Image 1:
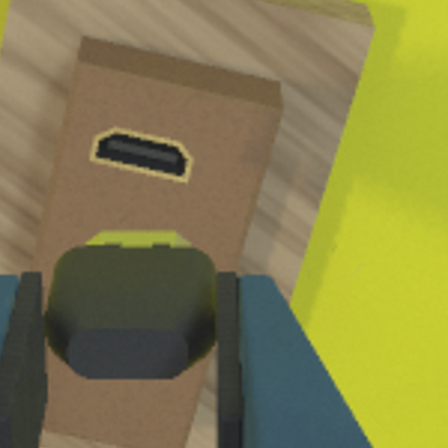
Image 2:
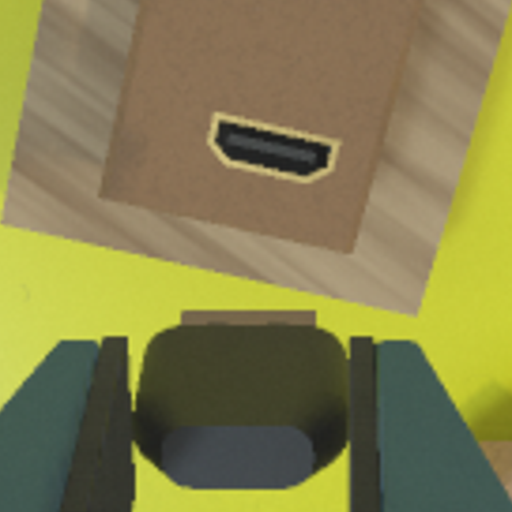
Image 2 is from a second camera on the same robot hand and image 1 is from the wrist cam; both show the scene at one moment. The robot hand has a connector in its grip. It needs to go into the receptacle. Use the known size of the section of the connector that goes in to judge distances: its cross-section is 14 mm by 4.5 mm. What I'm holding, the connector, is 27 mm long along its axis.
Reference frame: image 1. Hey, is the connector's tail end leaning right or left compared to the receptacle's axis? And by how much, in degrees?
left, 0.1°

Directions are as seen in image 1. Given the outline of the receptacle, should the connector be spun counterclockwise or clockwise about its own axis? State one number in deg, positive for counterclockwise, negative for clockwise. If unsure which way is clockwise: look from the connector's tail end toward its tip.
-13.9

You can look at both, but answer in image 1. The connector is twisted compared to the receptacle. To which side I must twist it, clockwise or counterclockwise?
Clockwise

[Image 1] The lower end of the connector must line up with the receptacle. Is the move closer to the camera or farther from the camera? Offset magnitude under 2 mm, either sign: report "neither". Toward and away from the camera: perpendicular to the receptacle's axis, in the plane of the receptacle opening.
farther

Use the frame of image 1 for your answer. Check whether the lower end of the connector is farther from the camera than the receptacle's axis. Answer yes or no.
no

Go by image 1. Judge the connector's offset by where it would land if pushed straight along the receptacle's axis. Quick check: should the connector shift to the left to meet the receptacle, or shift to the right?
It should shift to the left.

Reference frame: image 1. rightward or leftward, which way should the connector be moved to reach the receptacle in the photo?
leftward
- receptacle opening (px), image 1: (142, 153)
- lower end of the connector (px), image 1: (138, 246)
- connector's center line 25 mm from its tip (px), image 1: (129, 344)
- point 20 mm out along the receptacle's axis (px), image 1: (137, 205)
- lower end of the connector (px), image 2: (249, 327)
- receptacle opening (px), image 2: (271, 150)
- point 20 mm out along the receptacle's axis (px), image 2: (266, 212)
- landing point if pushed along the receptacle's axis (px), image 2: (262, 180)
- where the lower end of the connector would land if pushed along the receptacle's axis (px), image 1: (149, 129)
